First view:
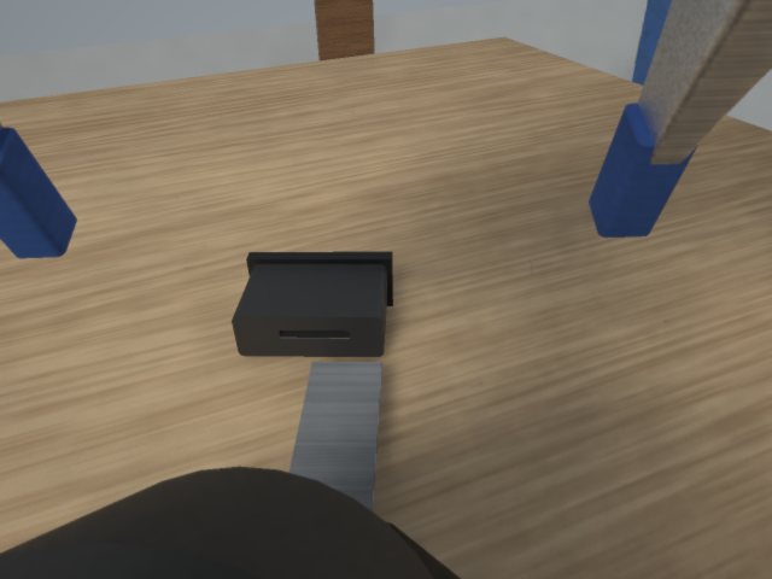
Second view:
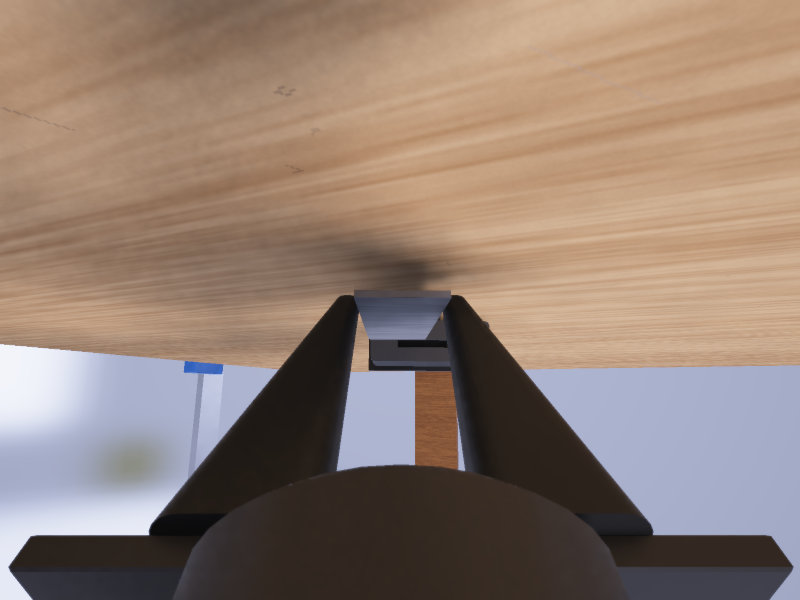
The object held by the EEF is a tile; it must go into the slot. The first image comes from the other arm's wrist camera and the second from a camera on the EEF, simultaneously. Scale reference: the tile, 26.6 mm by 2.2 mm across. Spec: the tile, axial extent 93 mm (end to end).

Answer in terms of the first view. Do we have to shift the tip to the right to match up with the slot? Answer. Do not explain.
no
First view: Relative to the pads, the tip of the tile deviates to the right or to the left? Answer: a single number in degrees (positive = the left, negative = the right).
-1
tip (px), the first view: (347, 363)
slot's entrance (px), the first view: (314, 334)
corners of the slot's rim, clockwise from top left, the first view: (279, 331), (348, 331), (349, 338), (280, 337)
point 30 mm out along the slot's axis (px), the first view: (302, 387)
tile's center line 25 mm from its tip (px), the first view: (340, 412)
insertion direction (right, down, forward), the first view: [0.05, -0.55, 0.83]
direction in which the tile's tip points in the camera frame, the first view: [0.05, -0.55, 0.83]
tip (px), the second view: (397, 337)
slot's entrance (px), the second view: (425, 343)
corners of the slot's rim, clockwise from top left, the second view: (398, 339), (453, 340), (453, 347), (397, 346)
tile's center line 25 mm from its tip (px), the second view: (398, 329)
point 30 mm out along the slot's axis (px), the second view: (430, 335)
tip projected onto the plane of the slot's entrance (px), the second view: (396, 341)
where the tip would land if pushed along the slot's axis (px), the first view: (350, 336)
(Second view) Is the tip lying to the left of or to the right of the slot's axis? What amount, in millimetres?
14.7 mm left
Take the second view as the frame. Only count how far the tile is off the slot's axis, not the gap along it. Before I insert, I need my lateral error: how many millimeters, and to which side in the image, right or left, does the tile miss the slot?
14.7 mm, left
